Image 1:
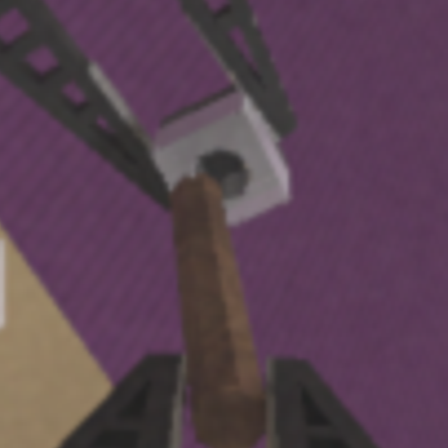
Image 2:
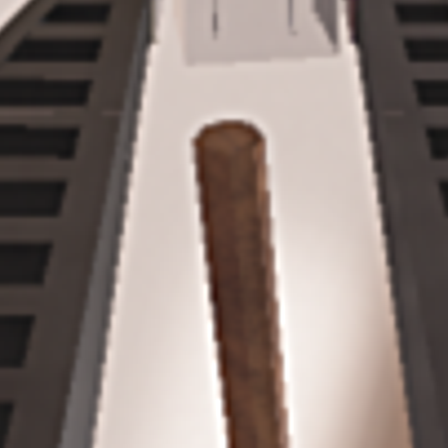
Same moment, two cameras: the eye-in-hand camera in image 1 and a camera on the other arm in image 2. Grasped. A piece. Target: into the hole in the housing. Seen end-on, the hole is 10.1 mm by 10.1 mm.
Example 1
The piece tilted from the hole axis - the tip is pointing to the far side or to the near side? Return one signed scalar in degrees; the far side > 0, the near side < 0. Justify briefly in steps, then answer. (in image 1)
If it were straight, the piece would be seen about 17° from end-on
It's seen about 18° from end-on
Its tail end leans 18 - 17 = 1° to the far side, so its tip points to the near side
Final answer: -1
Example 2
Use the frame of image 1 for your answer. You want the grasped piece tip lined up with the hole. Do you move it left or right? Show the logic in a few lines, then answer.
Tip at [196, 197], hole at [220, 175]
Gap along the axis ≈ 13.5 mm
Pushed straight in, it lands at [199, 178]
Its miss has a component of 20.5 px left
Scale that way ≈ 5.23 px/mm
Offset = 20.5 / 5.23 = 3.9 mm
Final answer: right
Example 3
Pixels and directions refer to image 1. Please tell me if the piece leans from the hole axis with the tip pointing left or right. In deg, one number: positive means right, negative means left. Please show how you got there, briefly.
Tip at [196, 197]
50 mm back along its center line: [212, 303]
If it were straight, that would be at [180, 294]
The difference has a component of 33.2 px right
At about 6.83 px/mm, that's 33.2 / 6.83 = 4.9 mm
Its tail end leans asin(4.9 / 50) = 6° that way, so its tip points left
Final answer: -6
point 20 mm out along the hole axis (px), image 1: [217, 205]
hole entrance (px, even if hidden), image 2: [252, 36]
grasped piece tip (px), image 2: [227, 133]
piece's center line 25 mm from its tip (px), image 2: [242, 284]
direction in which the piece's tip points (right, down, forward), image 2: [-0.08, -0.94, -0.33]
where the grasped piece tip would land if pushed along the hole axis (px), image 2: [225, 41]
